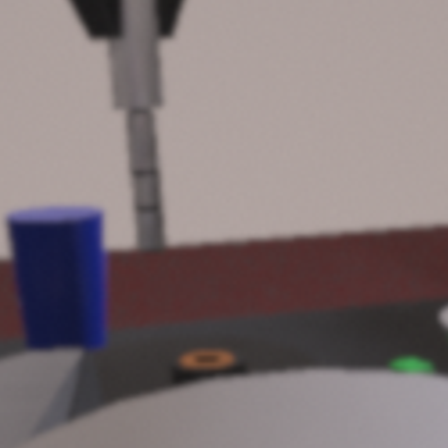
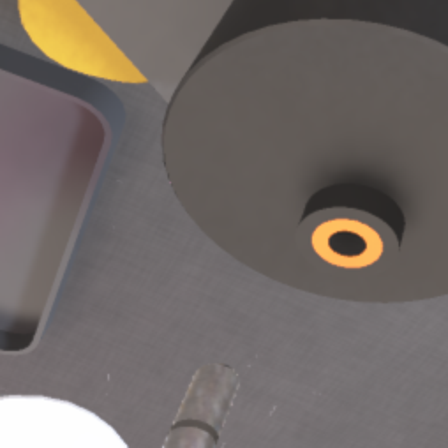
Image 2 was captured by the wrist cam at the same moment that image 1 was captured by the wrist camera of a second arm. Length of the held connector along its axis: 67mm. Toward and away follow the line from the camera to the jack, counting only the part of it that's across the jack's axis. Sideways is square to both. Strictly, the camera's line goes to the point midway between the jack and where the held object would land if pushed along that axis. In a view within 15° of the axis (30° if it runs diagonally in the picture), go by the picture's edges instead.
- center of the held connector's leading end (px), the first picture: [152, 251]
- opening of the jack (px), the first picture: [207, 359]
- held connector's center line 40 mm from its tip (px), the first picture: [134, 58]
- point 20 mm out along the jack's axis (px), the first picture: [203, 274]
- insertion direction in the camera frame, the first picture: [0.03, 0.95, 0.32]
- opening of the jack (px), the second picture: [347, 243]
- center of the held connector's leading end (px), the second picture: [219, 373]
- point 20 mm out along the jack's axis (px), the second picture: [313, 351]
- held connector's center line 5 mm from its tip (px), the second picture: [206, 406]
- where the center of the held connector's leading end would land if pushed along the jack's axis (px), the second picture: [279, 225]
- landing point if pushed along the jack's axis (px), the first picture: [159, 367]
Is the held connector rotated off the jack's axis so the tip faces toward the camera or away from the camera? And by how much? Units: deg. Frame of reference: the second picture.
away, 4°
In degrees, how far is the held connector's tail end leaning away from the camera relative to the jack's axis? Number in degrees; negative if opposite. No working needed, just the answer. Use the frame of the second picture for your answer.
-4
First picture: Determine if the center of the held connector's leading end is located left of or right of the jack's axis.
left
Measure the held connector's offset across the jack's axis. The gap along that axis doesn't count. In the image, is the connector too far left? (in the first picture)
Yes
